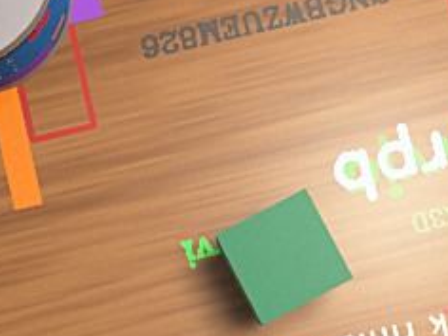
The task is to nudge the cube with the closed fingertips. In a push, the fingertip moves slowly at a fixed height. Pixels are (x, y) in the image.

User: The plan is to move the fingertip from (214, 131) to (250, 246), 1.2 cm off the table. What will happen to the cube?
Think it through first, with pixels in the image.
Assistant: In the image, it goes mostly down.
The center of mass is at (280, 260).
The push's line passes left of the center of mass.
Pushing down, left of the center of mass, turns it counterclockwise.
Answer: It slides, and turns counterclockwise by about 15° (seen from above).
